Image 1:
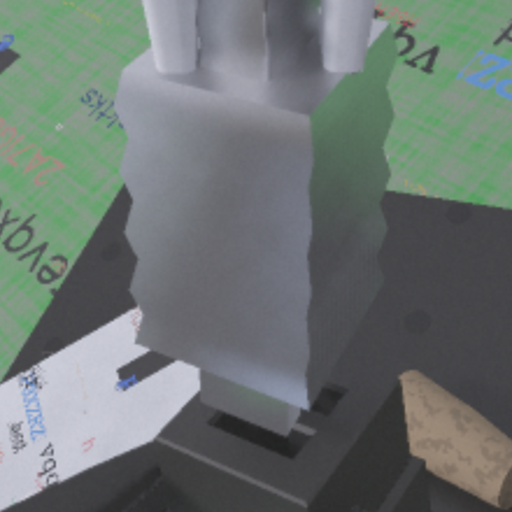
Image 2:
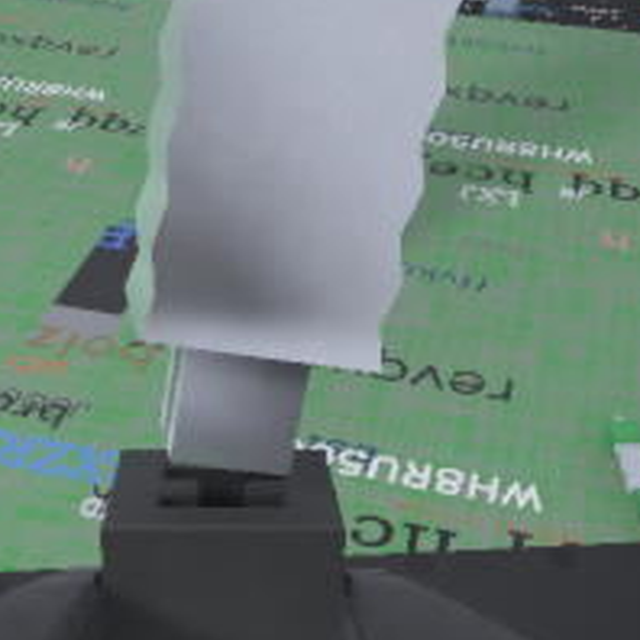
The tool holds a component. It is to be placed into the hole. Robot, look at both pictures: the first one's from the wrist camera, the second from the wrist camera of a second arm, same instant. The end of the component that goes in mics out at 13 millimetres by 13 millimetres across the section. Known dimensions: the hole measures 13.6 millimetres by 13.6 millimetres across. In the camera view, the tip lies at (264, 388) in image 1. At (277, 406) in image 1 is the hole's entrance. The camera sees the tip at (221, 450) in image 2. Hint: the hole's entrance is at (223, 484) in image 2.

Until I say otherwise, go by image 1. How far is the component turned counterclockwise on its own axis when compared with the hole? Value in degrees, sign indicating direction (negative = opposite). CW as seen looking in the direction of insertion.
+8
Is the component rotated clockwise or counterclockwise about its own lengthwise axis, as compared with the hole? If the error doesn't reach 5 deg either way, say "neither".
counterclockwise
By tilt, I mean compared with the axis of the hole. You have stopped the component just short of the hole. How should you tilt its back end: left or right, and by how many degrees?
Left, 7°
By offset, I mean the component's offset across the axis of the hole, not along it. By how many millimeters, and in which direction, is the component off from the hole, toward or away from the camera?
1.4 mm toward the camera
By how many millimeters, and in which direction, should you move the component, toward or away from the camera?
1.4 mm away from the camera
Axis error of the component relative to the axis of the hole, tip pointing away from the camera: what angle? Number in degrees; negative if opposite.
+6
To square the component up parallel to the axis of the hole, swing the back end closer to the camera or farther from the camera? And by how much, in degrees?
6 deg farther
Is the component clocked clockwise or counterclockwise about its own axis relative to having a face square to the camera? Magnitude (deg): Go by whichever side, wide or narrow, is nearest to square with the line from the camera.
26 deg clockwise
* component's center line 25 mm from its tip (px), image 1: (263, 245)
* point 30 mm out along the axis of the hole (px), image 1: (245, 227)
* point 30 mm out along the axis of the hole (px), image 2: (223, 216)
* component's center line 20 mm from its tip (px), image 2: (252, 272)
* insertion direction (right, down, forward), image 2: [0.00, 0.93, 0.38]
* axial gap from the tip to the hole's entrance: 4.7 mm
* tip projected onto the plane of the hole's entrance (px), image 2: (221, 489)
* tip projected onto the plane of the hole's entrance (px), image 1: (269, 414)
